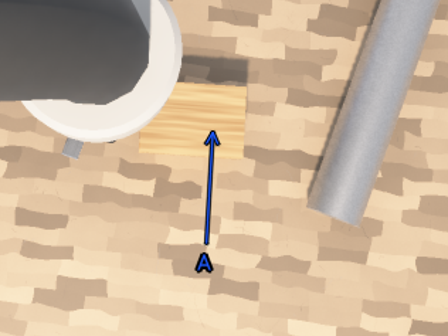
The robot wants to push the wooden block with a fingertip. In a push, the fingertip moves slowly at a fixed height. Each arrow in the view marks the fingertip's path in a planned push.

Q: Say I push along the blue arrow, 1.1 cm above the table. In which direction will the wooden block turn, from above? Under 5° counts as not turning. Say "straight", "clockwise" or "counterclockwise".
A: counterclockwise
